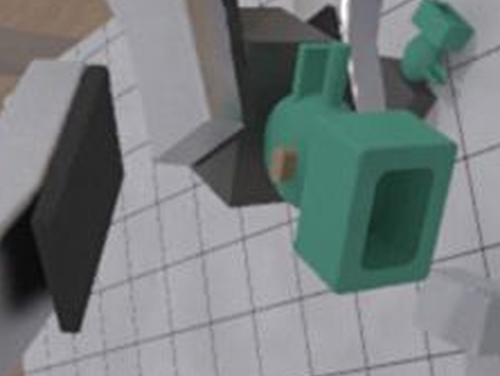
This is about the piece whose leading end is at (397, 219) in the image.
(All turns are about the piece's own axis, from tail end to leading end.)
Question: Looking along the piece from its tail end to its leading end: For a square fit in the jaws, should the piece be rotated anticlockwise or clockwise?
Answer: Anticlockwise

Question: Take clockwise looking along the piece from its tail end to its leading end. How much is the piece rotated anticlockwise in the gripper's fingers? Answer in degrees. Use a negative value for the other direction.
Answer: -11

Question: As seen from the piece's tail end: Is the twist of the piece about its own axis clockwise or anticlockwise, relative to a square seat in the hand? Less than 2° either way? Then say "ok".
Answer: Clockwise
